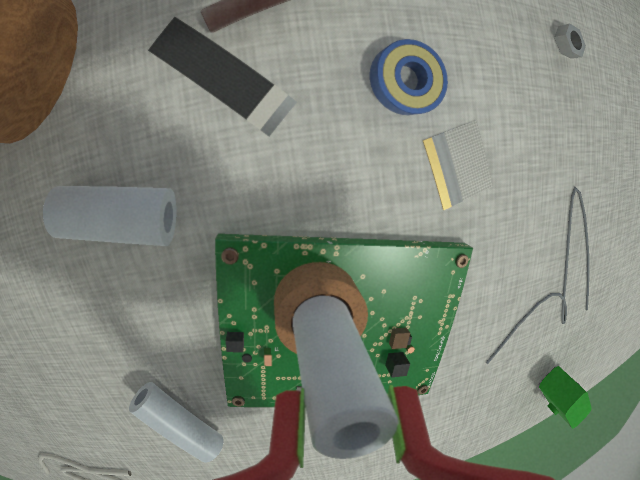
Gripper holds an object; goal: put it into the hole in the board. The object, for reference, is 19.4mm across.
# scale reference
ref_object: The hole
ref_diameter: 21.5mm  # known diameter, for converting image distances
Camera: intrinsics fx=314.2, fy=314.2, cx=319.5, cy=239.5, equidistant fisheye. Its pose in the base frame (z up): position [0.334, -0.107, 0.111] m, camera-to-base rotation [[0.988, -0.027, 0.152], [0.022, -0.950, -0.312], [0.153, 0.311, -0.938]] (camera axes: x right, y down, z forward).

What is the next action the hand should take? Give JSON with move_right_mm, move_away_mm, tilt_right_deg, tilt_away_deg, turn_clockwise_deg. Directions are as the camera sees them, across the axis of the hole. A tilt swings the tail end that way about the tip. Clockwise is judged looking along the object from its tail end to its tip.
{"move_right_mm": 0.3, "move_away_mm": 0.5, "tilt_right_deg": 0, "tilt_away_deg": 0, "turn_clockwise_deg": 0}

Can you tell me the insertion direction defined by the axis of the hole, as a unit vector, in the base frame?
[0.00, 0.00, -1.00]

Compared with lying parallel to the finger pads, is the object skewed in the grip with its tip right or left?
left

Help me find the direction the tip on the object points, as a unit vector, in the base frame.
[0.00, 0.00, -1.00]
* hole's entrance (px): [322, 321]
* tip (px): [321, 320]
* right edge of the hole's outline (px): [352, 312]
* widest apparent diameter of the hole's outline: 63 px
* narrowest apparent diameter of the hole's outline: 51 px
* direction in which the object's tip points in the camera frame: [-0.15, -0.31, 0.94]
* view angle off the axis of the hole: 34 deg
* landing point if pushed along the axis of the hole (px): [321, 320]
